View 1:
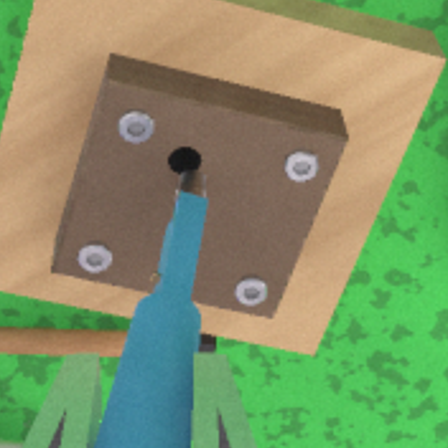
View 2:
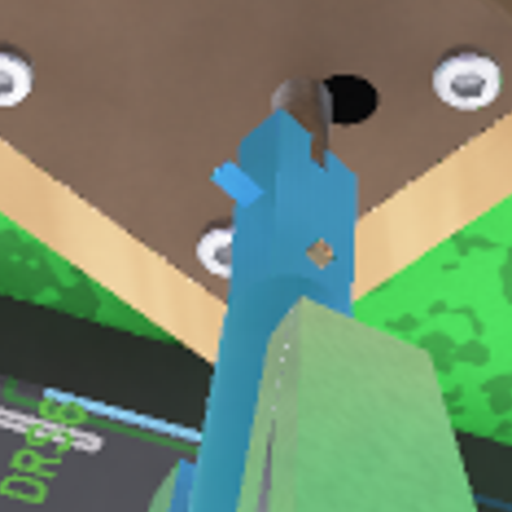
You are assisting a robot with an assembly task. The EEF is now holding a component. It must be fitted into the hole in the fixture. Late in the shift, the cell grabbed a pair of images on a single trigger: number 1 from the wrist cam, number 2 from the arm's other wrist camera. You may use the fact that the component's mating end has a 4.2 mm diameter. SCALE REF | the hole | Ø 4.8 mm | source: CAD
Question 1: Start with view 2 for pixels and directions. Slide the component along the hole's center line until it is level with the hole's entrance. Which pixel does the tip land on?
(302, 94)

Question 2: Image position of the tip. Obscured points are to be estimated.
(302, 100)

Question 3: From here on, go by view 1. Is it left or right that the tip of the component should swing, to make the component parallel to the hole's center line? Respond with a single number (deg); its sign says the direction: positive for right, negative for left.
-8.5

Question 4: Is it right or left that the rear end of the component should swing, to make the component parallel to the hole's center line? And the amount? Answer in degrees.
Right, 8.5 degrees

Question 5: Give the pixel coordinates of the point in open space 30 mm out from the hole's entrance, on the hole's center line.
(191, 293)

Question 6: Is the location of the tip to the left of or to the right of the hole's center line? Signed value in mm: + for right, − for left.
+1.0

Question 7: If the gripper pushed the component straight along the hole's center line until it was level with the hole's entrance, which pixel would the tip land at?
(193, 178)

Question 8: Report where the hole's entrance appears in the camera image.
(184, 161)

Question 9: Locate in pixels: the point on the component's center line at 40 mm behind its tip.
(153, 394)

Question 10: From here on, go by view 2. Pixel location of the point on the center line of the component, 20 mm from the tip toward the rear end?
(293, 261)

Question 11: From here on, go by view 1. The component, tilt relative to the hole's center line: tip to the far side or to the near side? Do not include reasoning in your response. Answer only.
Near side

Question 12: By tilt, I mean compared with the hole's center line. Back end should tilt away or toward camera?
toward

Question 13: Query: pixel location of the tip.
(193, 180)

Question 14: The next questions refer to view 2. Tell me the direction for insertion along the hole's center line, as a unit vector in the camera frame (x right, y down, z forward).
[-0.01, -0.56, 0.83]

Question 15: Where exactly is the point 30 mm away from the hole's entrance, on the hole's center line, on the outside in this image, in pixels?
(340, 417)

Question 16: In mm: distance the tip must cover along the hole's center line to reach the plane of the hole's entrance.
0.7 mm

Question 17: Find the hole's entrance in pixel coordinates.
(345, 99)

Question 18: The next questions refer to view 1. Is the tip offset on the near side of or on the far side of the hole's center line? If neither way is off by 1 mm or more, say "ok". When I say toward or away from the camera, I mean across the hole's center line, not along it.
Far side
